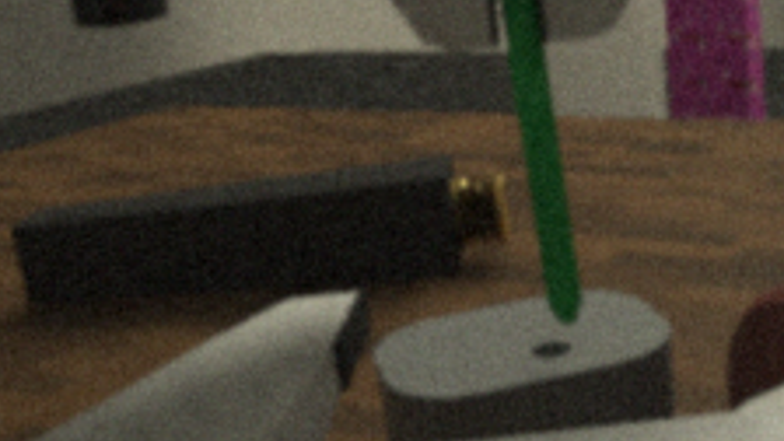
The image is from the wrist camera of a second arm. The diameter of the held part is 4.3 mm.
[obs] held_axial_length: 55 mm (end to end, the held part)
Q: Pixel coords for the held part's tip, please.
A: [568, 322]
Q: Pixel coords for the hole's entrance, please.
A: [551, 349]
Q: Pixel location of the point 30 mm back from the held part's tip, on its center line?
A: [529, 72]
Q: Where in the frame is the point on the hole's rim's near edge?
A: [552, 357]
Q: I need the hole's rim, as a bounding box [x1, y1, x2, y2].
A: [531, 341, 571, 358]
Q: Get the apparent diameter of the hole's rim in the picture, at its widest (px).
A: 41 px
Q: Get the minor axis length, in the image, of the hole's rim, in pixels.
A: 16 px
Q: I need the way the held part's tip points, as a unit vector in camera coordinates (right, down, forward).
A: [0.14, 0.96, 0.24]
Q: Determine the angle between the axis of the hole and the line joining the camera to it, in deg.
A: 67°
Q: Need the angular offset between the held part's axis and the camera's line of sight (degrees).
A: 72°
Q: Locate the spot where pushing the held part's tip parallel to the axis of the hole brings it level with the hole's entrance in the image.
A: [572, 360]
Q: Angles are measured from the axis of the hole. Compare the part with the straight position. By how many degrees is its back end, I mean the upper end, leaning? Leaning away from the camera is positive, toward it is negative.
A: +4°
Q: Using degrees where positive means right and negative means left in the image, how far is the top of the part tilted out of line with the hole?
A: -3°
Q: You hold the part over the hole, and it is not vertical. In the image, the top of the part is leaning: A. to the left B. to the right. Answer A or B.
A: A
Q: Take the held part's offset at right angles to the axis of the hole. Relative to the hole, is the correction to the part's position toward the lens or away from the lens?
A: Away from the lens
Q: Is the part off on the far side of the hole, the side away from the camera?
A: No
